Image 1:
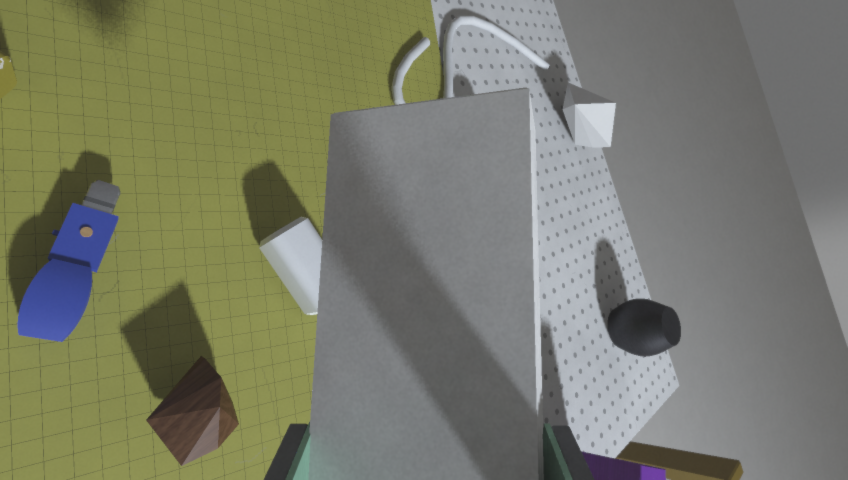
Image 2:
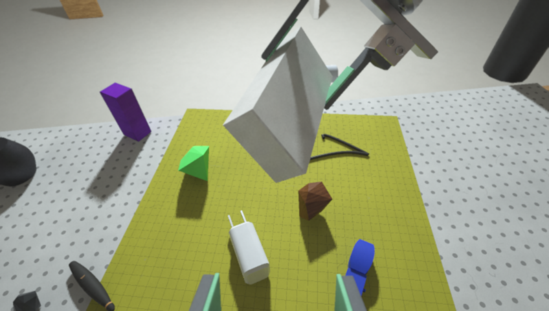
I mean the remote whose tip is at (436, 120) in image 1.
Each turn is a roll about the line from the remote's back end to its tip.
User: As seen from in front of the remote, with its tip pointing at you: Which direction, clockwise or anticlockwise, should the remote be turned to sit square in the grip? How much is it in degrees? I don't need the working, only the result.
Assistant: 17 deg anticlockwise
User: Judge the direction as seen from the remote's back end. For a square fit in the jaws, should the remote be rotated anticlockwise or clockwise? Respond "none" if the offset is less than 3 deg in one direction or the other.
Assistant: Clockwise
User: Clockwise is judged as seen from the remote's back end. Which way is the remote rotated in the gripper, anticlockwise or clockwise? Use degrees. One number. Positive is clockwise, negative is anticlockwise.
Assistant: -17
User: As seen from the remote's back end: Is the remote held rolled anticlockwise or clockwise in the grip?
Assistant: Anticlockwise
